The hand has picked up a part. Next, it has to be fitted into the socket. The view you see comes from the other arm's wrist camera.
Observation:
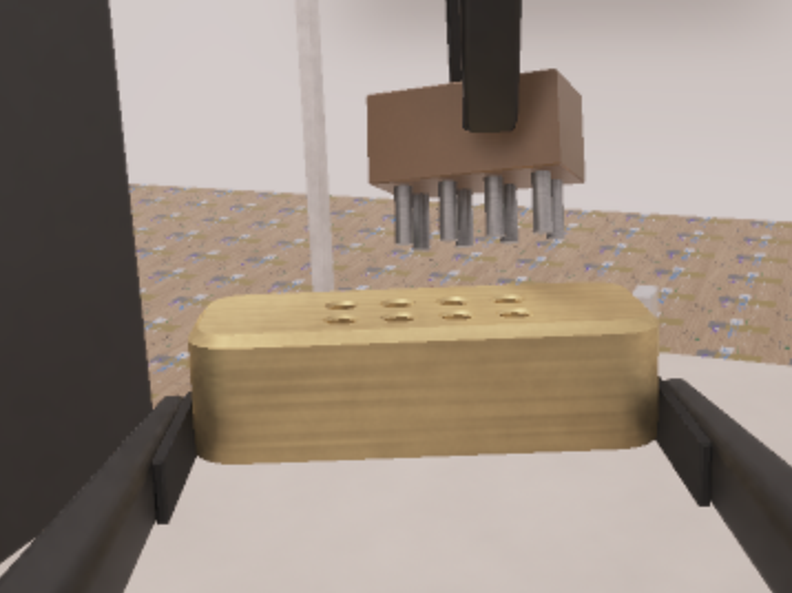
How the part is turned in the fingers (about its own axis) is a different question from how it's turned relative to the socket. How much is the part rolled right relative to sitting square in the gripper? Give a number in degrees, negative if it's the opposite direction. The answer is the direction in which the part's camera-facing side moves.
-24

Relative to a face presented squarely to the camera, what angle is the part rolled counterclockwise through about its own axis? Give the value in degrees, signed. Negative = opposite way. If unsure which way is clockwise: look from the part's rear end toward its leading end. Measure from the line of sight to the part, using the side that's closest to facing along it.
-18

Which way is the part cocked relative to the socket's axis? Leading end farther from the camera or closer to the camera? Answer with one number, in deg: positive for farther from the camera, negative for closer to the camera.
-19

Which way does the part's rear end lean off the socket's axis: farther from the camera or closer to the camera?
Farther

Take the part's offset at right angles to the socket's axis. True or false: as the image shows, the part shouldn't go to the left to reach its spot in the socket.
False

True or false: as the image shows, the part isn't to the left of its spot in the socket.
True

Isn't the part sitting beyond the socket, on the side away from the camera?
Yes

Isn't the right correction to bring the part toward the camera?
Yes

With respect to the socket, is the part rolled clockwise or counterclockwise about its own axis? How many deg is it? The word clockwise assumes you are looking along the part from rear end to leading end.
23 degrees clockwise

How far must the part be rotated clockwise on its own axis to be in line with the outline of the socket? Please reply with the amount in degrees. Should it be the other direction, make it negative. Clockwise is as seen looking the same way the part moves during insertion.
-23
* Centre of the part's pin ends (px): [479, 241]
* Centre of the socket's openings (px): [426, 309]
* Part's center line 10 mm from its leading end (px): [477, 183]
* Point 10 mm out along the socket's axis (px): [424, 239]
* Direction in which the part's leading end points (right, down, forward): [0.02, 0.99, -0.13]
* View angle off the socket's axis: 76 degrees
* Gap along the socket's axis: 3.3 mm
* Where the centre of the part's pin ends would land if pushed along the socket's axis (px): [480, 261]
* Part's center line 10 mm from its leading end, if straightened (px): [478, 182]
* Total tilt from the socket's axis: 19 degrees
